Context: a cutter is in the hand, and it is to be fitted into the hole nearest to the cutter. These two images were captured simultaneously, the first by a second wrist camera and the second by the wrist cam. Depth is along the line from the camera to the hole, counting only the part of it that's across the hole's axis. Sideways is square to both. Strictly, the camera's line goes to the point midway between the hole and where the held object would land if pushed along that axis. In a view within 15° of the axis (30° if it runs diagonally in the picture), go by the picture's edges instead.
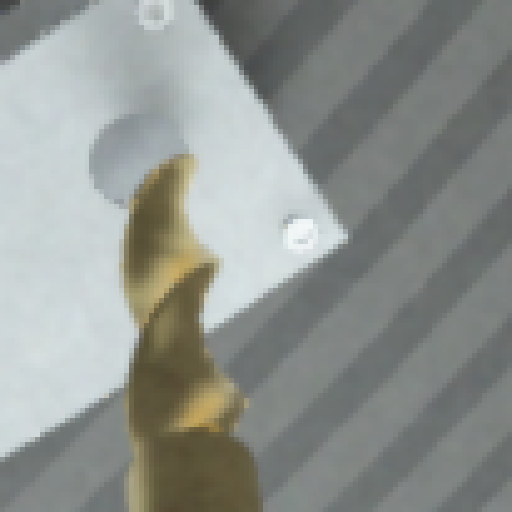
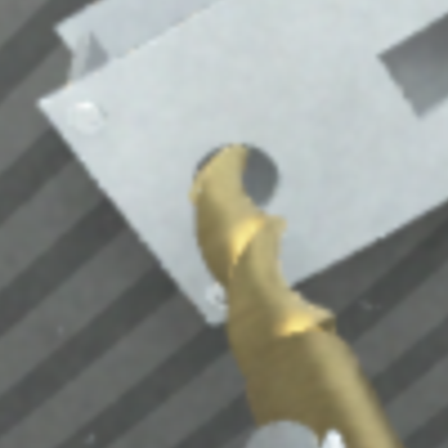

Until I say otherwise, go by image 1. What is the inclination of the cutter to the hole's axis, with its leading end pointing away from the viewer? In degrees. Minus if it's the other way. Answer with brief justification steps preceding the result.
Leading end at (163, 186)
50 mm back along its center line: (183, 378)
If it were straight, that would be at (239, 310)
The difference has a component of 34.8 px away from the viewer
At about 8.3 px/mm, that's 34.8 / 8.3 = 4.2 mm
Its back end leans asin(4.2 / 50) = 5° that way, so its leading end points toward the viewer
Answer: -5
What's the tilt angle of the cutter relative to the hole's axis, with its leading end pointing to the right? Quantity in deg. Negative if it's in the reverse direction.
10
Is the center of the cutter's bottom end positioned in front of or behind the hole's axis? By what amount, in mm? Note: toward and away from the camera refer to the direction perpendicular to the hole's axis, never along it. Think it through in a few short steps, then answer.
Image 1: leading end at (163, 186), hole at (138, 160)
Image 2: leading end at (218, 175), hole at (236, 181)
Let g be the gap along the axis, d the offset away from image 1's camera, and s the offset to the right in image 1
s ≈ 1.1 mm
In image 1 it looks 4.8 mm out along the axis: 0.29 g + 0.96 d - 0.01 s = 4.8
In image 2 it looks -1.1 mm out along the axis: 0.49 g - 0.78 d + 0.38 s = -1.1
Solving: g = 3.3 mm, d = 4.0 mm
Answer: Behind, 4.0 mm
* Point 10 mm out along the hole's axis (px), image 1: (149, 179)
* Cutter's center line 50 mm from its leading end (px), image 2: (273, 309)
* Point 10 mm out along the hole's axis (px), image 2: (238, 212)
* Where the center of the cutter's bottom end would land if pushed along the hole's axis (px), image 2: (217, 165)
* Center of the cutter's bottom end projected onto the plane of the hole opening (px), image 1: (159, 179)
